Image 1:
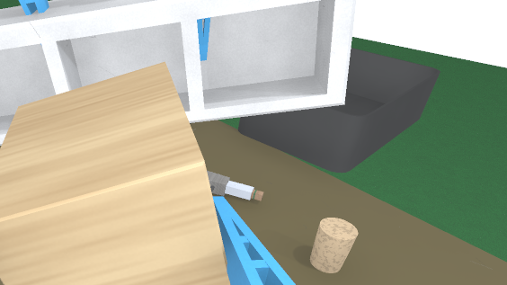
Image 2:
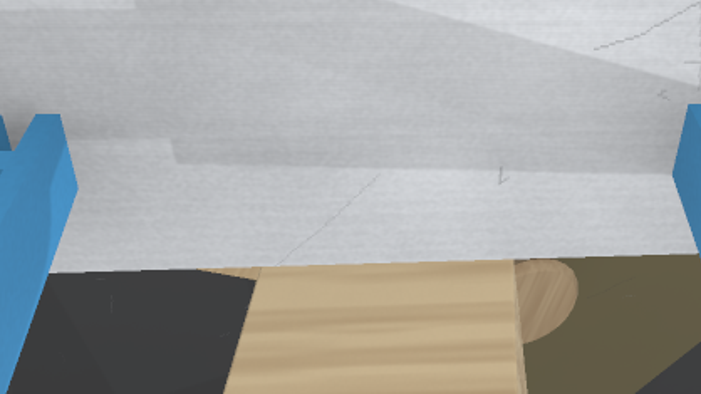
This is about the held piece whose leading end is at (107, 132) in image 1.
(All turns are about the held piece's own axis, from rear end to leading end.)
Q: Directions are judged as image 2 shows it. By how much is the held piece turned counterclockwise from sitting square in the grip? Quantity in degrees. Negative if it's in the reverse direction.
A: -17
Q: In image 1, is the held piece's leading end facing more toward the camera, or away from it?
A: Away
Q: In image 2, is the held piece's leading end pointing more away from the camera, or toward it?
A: Toward
